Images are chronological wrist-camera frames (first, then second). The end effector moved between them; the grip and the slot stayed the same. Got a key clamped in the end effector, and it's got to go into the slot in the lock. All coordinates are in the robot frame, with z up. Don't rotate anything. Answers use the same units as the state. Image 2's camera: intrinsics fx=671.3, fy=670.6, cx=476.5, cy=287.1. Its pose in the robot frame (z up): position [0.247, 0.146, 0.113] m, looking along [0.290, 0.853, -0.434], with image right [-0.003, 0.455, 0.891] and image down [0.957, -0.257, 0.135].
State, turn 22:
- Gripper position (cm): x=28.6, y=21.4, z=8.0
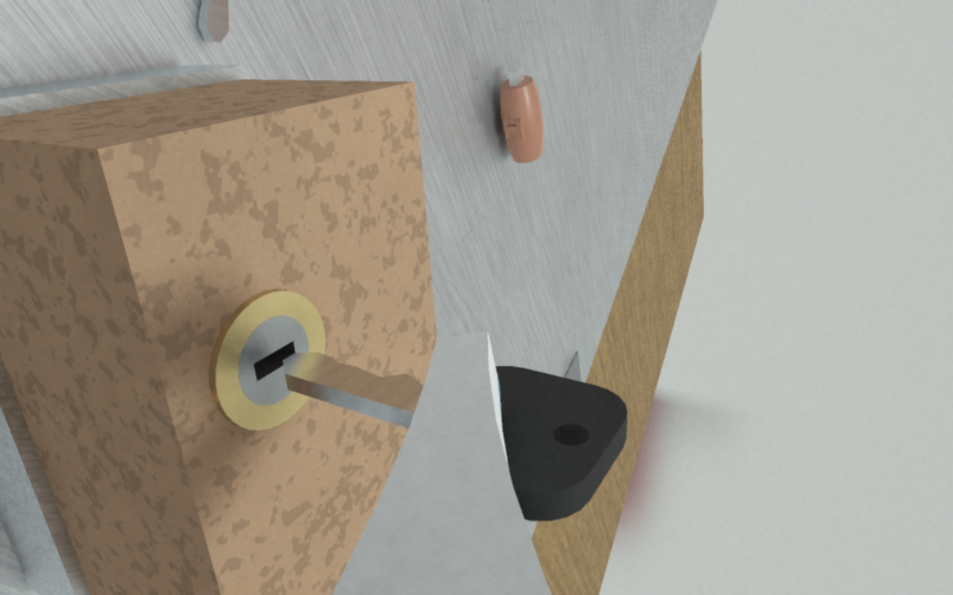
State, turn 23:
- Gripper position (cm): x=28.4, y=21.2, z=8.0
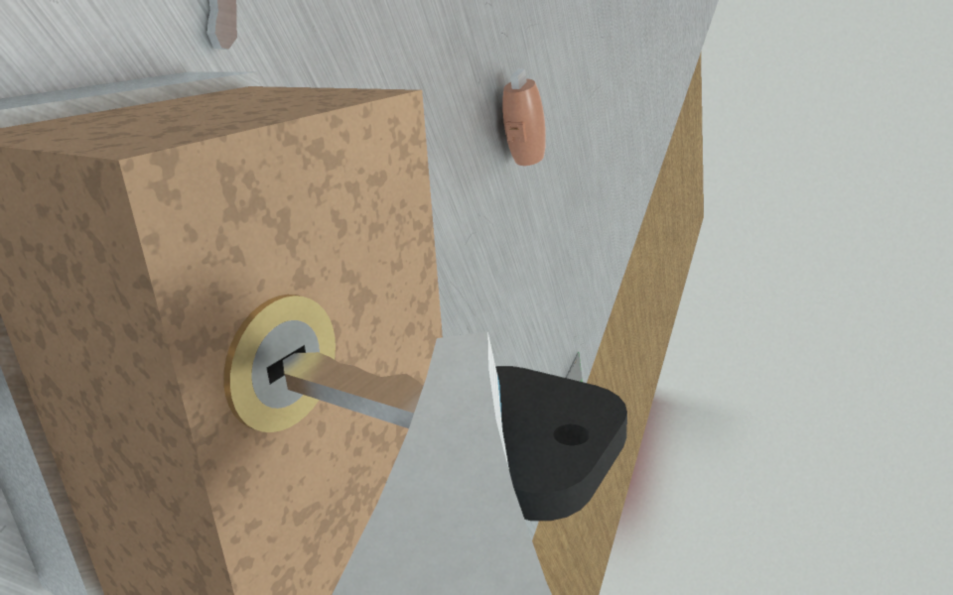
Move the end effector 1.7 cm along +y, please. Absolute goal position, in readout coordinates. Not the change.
x=28.4, y=22.9, z=8.0
